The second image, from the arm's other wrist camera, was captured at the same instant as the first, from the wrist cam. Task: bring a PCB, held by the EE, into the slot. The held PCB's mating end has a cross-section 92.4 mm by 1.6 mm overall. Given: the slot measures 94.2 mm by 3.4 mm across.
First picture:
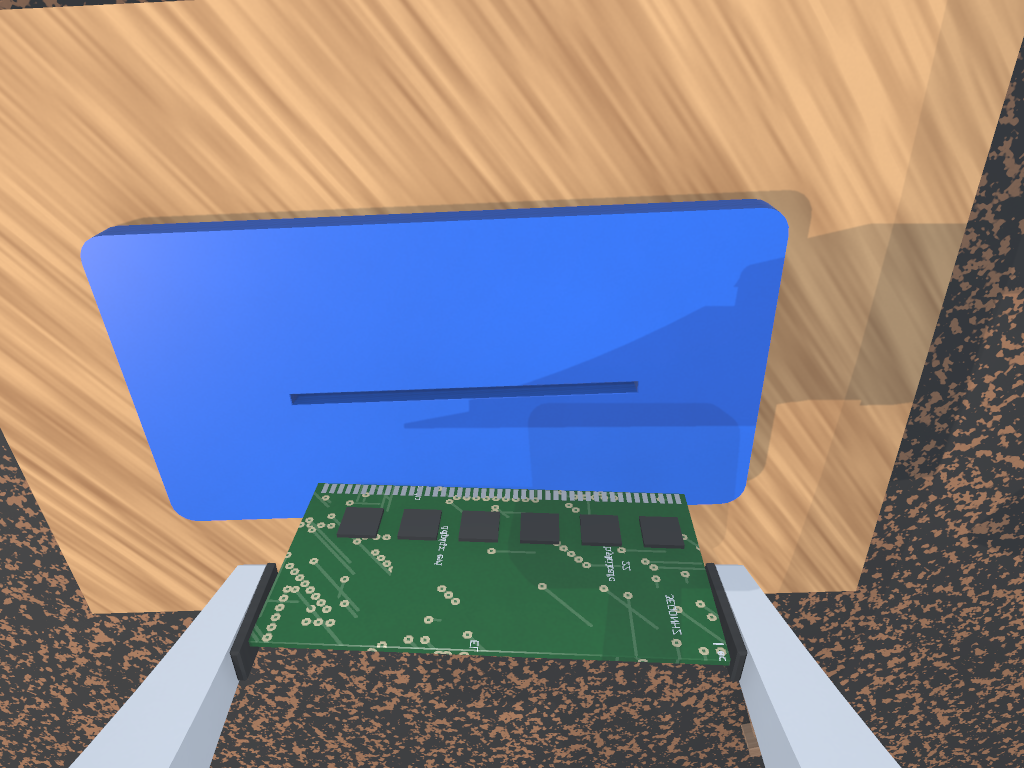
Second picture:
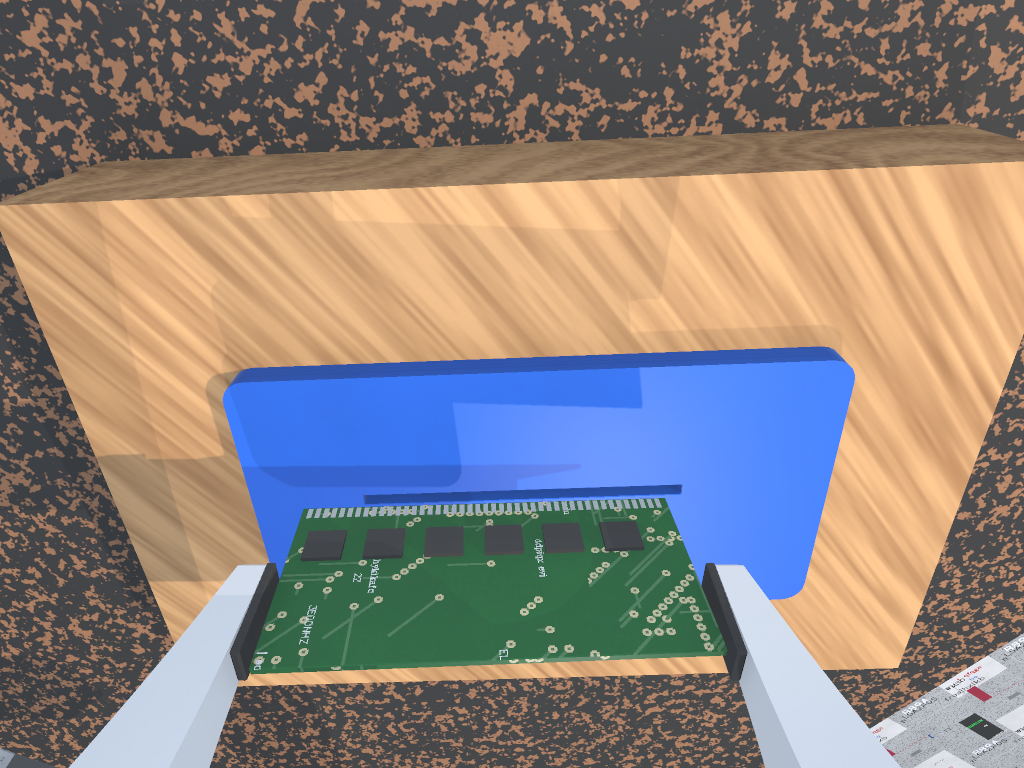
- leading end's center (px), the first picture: [499, 490]
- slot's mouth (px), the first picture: [463, 393]
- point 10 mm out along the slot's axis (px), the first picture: [461, 413]
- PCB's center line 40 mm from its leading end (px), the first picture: [488, 618]
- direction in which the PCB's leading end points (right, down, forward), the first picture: [0.05, -0.52, 0.86]
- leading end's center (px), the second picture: [486, 505]
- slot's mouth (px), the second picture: [521, 494]
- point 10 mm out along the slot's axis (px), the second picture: [522, 517]
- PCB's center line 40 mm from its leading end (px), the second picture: [490, 628]
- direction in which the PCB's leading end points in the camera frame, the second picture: [-0.05, -0.48, 0.88]
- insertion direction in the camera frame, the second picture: [0.00, -0.50, 0.87]
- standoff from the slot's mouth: 22.8 mm
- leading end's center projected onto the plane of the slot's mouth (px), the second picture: [488, 453]
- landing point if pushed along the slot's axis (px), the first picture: [499, 439]
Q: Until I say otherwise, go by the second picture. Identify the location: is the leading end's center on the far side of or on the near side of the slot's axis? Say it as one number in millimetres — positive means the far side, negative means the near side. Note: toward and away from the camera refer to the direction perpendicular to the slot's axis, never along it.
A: -15.0
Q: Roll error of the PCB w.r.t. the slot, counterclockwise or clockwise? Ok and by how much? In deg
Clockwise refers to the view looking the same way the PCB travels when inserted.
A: clockwise, 2°
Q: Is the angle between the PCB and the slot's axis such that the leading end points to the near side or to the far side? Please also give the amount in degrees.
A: far side, 1°
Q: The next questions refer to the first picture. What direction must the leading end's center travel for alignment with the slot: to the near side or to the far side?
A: near side
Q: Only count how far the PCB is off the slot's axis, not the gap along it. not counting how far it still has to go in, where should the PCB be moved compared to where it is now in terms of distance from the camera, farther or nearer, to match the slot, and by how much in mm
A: nearer, 14.3 mm
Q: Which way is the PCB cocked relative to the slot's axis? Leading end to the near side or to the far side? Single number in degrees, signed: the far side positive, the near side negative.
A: -2
